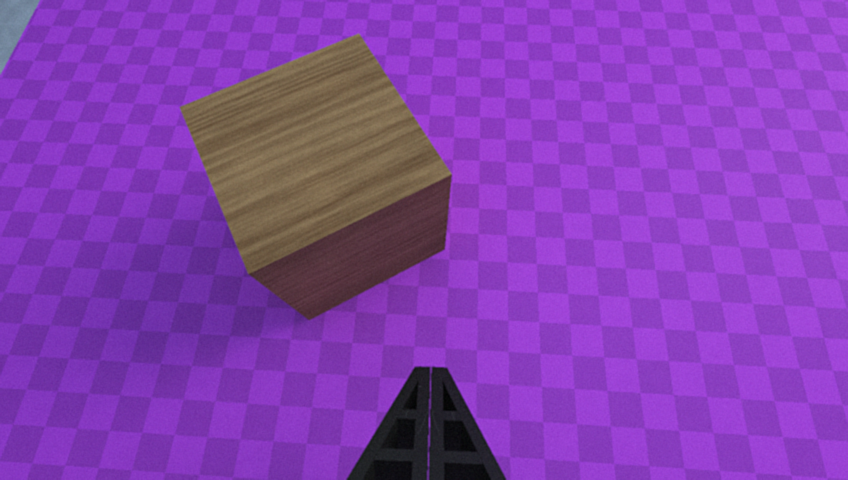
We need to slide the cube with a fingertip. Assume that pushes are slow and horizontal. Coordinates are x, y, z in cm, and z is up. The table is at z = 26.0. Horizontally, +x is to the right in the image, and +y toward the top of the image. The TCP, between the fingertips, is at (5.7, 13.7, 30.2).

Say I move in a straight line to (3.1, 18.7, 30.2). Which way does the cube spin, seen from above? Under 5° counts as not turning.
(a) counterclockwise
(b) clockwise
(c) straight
c

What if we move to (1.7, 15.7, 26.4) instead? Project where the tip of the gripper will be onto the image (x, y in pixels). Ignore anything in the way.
(317, 337)

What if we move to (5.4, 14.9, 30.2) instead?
(420, 343)

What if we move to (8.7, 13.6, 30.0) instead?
(546, 398)

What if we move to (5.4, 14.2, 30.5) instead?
(421, 372)
